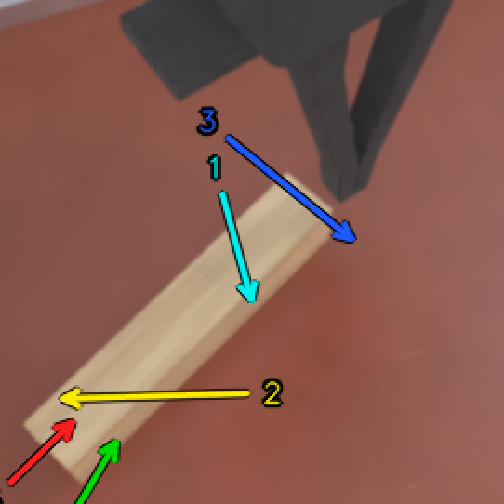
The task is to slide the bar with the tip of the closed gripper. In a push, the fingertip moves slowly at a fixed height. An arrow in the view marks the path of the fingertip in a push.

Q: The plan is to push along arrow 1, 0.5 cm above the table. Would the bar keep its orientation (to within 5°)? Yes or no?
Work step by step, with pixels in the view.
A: The push goes from (222, 193) to (251, 299).
In the view, it goes mostly down.
The center of mass is at (187, 324). Projected to the push's height, it's at (188, 330).
The push's line passes right of the center of mass.
Pushing down, right of the center of mass, turns it clockwise.
Answer: No
